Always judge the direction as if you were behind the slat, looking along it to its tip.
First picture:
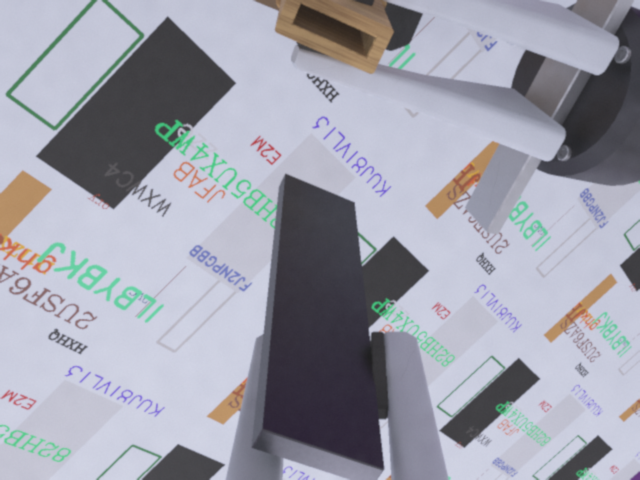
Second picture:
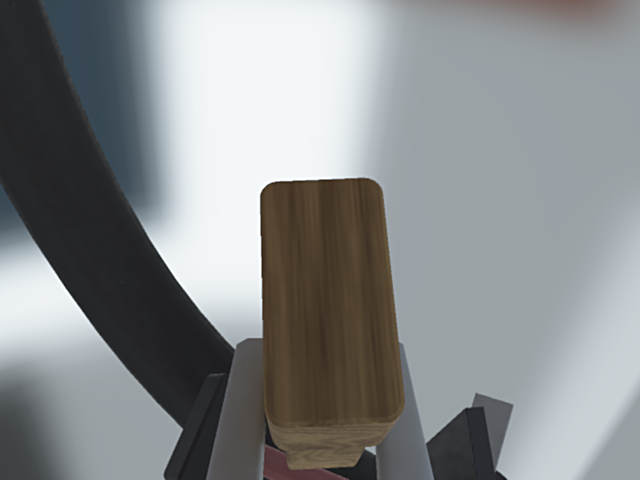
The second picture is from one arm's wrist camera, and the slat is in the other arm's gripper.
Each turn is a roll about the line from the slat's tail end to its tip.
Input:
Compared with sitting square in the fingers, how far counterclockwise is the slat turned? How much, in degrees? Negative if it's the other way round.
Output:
-26
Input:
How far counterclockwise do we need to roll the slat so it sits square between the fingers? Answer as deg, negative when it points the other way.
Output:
26
